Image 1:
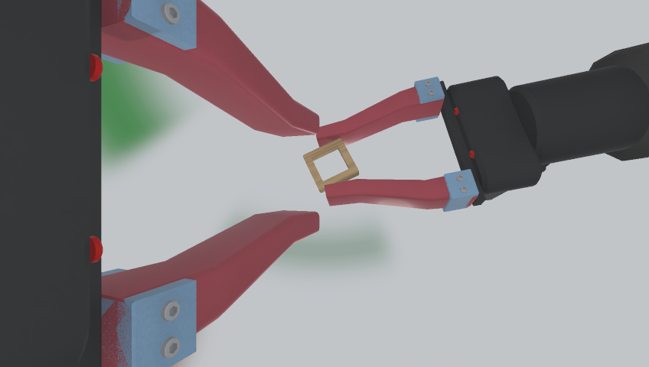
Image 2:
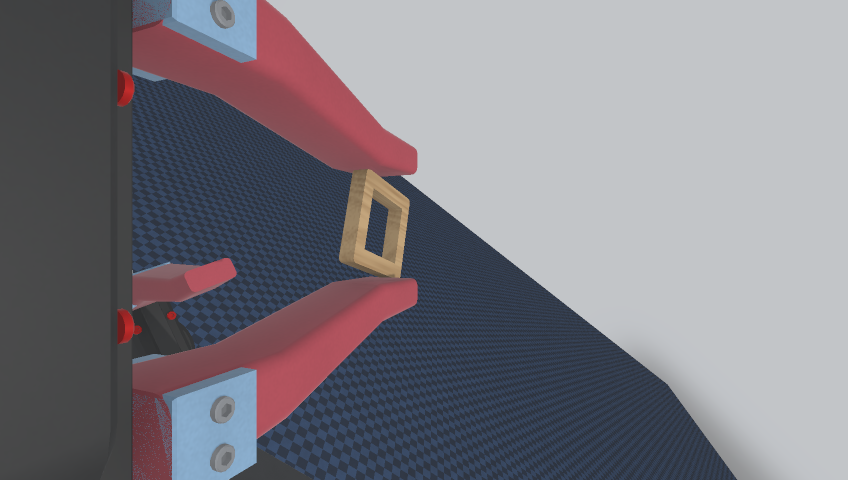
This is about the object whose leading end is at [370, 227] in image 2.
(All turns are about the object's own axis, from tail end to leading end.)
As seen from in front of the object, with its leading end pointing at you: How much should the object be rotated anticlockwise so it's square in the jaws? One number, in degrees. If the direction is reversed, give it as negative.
-15
